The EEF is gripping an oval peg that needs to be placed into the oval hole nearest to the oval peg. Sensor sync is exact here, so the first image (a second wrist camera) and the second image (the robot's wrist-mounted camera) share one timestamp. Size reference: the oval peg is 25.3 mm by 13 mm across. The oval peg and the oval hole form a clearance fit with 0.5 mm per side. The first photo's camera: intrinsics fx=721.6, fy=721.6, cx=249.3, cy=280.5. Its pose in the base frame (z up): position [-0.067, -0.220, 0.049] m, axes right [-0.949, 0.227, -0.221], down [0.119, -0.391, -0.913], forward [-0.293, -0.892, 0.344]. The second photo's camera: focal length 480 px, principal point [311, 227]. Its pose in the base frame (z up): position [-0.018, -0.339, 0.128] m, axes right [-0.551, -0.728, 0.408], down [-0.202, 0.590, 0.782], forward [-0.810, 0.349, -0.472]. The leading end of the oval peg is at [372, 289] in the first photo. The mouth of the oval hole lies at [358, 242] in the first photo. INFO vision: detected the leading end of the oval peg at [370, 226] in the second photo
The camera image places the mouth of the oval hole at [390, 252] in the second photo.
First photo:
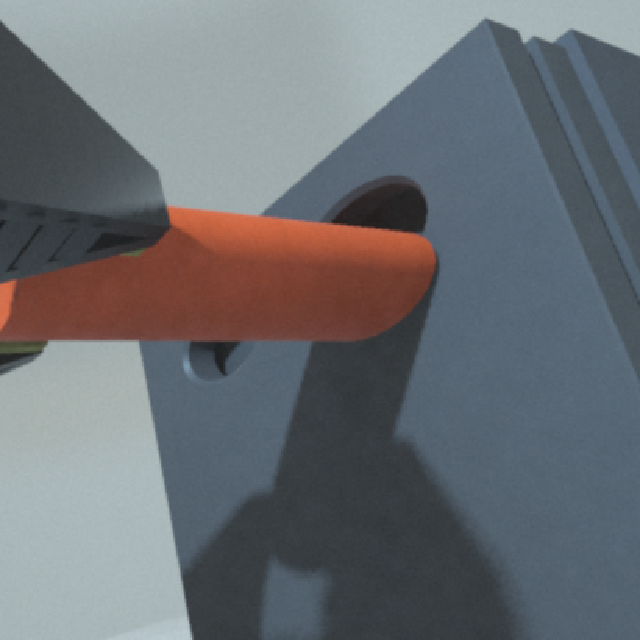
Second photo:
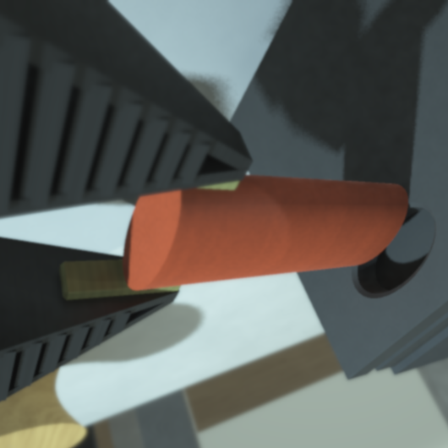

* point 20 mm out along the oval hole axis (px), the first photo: [250, 235]
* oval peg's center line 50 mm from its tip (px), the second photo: [166, 233]
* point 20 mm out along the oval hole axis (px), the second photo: [322, 256]
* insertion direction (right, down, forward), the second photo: [0.77, -0.01, 0.64]
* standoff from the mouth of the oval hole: 1 mm
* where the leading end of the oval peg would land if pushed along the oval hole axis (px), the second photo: [372, 226]
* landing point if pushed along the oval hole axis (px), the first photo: [375, 289]
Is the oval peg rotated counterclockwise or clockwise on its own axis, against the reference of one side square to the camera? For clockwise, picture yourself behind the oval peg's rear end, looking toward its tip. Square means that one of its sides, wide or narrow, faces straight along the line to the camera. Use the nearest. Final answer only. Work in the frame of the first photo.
counterclockwise
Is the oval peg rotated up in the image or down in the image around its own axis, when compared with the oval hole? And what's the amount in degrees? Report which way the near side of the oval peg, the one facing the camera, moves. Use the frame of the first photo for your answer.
0.0°
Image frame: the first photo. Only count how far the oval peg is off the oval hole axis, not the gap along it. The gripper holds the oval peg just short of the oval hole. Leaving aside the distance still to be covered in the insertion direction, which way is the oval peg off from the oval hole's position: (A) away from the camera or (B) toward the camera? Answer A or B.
B
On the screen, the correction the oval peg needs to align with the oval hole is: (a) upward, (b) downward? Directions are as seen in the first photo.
(a) upward
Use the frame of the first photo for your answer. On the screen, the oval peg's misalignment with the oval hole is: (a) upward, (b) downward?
(b) downward
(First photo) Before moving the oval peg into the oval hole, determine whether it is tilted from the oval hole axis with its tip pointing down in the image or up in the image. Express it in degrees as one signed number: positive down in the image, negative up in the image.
1.3
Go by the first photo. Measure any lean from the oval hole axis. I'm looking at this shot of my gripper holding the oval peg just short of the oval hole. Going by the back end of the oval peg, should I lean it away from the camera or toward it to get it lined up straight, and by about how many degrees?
Toward the camera, 2.6°
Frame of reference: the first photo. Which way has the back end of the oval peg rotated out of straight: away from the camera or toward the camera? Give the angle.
Away from the camera, 2.6°
